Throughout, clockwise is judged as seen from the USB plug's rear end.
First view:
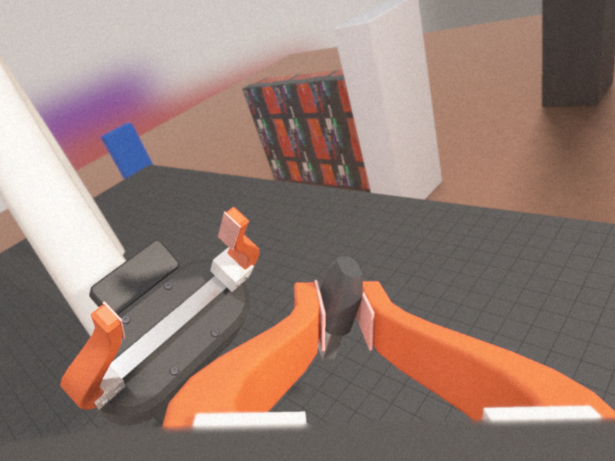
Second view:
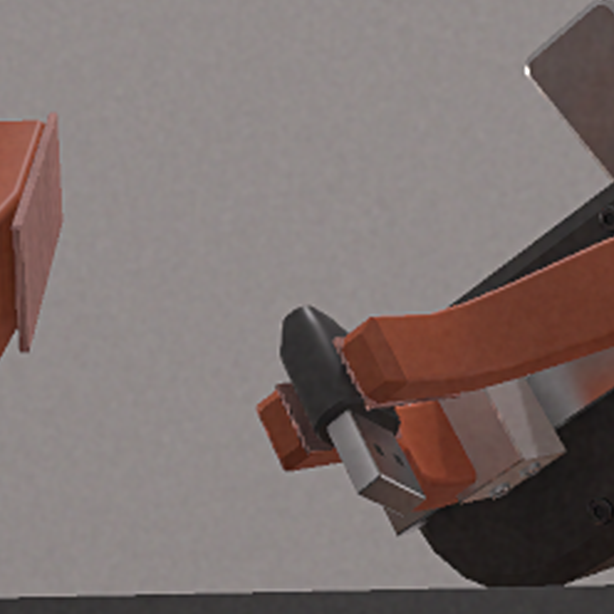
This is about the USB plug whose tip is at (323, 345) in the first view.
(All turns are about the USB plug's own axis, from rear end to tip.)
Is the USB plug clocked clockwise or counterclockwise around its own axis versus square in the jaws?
counterclockwise
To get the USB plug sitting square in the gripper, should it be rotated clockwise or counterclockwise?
clockwise
